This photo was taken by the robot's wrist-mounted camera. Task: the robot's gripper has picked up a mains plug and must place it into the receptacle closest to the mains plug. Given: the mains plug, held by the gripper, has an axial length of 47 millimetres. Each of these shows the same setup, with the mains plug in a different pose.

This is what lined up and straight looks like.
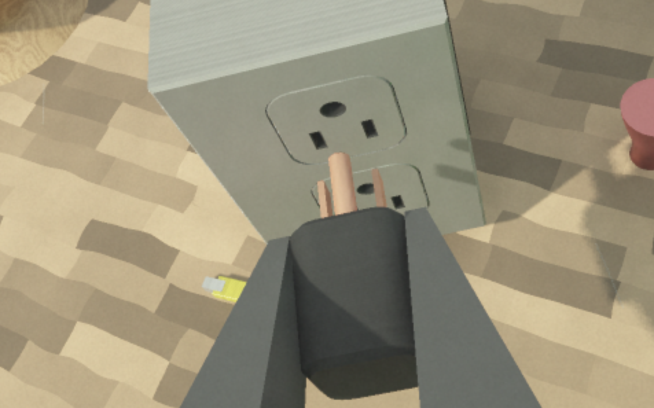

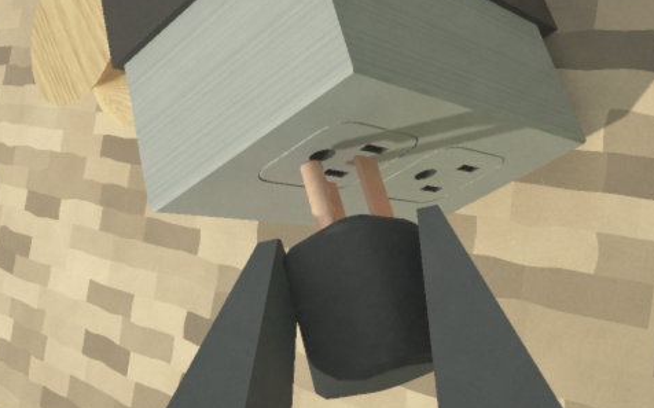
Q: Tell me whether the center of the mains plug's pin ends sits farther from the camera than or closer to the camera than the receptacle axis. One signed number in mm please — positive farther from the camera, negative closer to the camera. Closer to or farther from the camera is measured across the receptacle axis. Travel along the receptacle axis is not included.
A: -3.4

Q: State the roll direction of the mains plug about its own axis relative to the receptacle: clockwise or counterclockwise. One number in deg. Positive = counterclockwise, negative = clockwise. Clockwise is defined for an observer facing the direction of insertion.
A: 0

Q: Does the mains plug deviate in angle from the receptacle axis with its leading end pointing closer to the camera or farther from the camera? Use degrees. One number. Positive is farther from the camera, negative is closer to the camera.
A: 0

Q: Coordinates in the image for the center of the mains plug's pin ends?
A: (328, 167)

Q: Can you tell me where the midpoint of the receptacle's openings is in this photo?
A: (339, 158)

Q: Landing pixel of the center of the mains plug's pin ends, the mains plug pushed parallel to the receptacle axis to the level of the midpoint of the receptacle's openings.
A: (325, 156)

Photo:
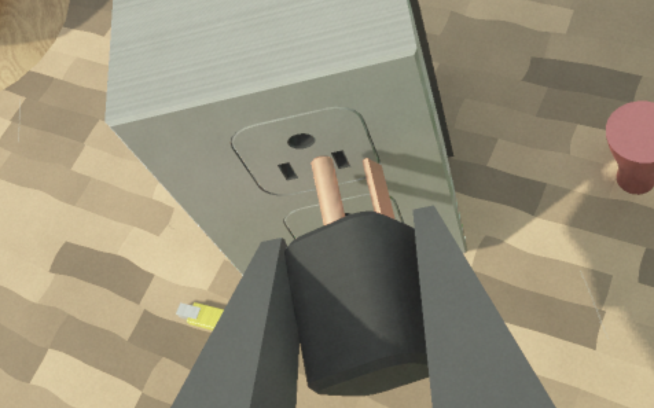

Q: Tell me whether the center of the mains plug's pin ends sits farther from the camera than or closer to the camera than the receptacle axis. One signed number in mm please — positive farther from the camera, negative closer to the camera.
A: 0.3

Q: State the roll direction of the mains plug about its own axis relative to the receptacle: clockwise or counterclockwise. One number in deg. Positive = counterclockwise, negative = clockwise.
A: 21

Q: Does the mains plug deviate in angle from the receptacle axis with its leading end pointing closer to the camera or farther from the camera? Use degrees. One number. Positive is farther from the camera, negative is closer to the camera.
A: -6

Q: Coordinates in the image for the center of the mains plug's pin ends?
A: (336, 166)

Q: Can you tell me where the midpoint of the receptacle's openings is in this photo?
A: (308, 154)

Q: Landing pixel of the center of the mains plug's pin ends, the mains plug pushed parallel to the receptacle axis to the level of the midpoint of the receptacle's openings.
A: (334, 152)

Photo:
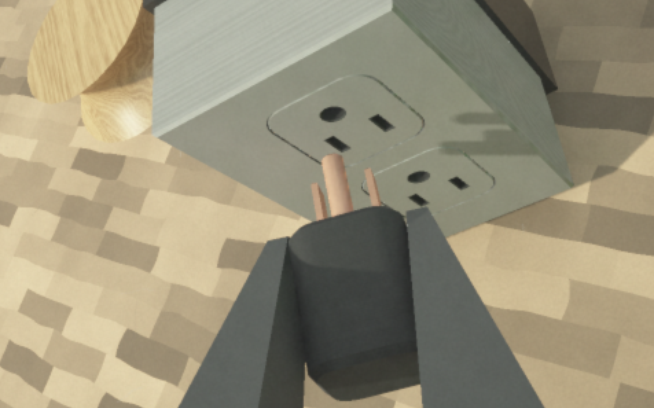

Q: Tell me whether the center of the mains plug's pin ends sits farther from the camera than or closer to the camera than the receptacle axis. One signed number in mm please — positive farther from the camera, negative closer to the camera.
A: 1.3

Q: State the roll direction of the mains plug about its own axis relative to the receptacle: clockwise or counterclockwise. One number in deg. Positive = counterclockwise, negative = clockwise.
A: -21

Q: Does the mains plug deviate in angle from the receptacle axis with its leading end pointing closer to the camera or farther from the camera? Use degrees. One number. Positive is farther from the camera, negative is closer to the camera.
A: 0

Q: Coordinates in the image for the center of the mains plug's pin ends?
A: (338, 170)

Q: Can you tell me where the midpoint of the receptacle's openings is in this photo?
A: (347, 125)

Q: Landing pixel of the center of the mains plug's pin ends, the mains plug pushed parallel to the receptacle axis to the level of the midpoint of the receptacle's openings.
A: (333, 130)

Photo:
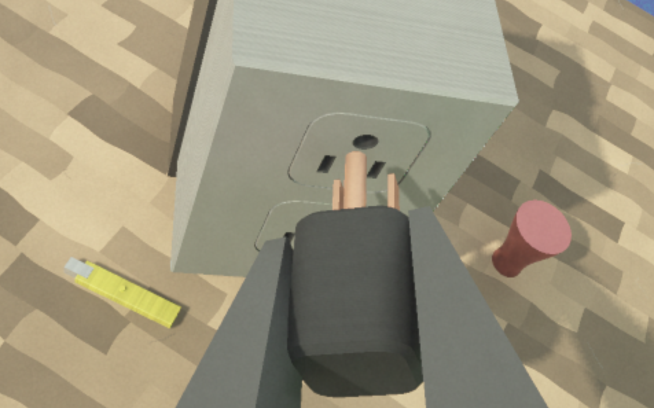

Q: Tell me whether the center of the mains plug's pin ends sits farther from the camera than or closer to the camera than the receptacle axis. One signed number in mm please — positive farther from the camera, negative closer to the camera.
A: -6.2

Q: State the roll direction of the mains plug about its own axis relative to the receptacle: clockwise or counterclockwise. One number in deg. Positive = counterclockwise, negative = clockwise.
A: 31

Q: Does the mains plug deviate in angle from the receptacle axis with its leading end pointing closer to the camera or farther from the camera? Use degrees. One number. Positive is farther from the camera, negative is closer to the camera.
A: 3

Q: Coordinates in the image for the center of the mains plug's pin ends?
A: (361, 170)

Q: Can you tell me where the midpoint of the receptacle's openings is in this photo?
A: (357, 155)

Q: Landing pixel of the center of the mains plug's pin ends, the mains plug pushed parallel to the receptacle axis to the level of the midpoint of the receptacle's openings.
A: (359, 140)

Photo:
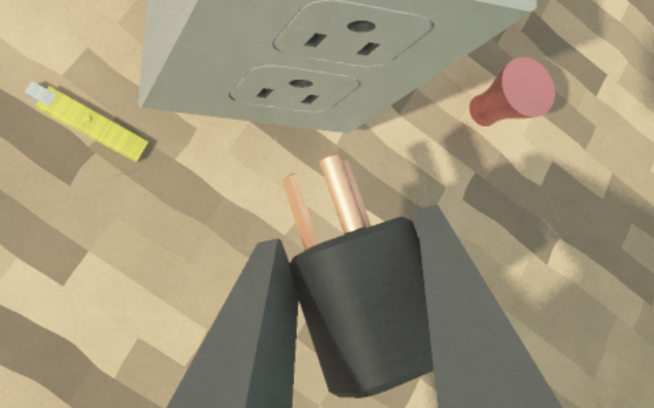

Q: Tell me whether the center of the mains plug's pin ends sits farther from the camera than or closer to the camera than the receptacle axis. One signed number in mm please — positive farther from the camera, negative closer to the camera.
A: 6.6

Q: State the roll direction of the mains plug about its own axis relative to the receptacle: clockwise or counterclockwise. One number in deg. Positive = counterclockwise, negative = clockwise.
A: 3

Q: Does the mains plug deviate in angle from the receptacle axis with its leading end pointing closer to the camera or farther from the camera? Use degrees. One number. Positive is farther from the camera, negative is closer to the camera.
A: -5

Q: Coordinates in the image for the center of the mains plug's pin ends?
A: (321, 163)

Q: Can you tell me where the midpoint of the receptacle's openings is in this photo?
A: (350, 36)

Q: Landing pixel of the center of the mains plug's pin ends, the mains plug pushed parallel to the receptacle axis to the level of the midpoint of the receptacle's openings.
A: (323, 47)

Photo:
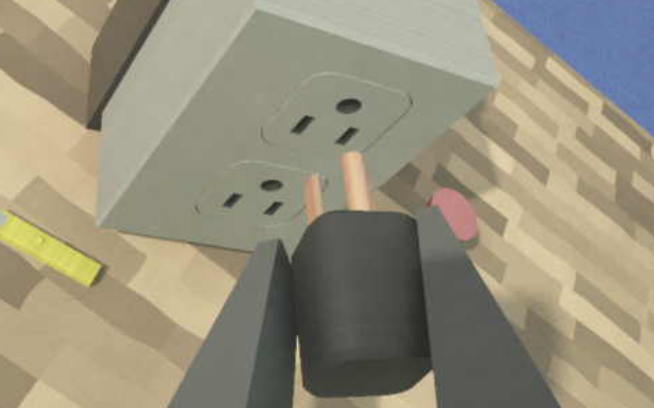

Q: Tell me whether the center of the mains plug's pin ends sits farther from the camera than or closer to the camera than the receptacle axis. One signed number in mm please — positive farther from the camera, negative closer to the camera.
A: -3.2

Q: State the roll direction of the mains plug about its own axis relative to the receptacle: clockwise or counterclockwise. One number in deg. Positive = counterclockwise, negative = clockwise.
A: 15

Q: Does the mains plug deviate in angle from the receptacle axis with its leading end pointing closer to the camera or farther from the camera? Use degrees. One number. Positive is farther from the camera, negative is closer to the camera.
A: 0

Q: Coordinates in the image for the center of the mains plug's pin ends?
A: (343, 170)

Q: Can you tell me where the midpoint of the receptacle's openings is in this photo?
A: (335, 119)

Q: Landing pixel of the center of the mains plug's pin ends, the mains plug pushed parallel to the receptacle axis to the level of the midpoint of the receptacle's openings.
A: (336, 111)

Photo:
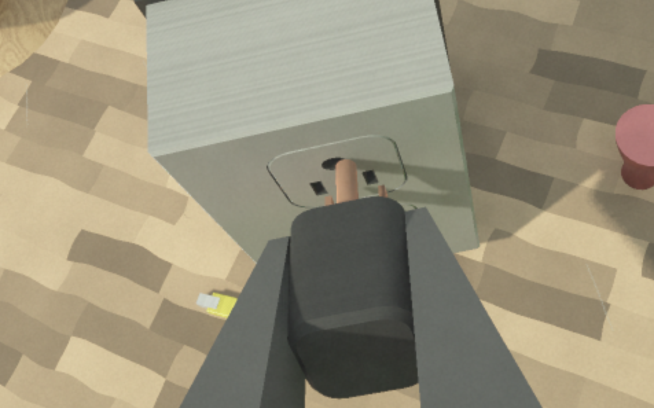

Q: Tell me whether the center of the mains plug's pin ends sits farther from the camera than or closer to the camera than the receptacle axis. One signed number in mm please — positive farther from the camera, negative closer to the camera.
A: -0.4

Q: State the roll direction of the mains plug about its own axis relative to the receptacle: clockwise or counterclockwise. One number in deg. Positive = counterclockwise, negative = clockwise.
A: 1

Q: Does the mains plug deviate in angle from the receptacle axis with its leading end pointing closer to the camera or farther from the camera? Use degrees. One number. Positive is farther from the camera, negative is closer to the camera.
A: 21

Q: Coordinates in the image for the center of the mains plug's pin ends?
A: (352, 183)

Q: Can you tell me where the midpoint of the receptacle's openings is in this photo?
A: (340, 174)

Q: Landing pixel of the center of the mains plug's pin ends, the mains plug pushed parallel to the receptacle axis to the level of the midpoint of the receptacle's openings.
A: (350, 172)
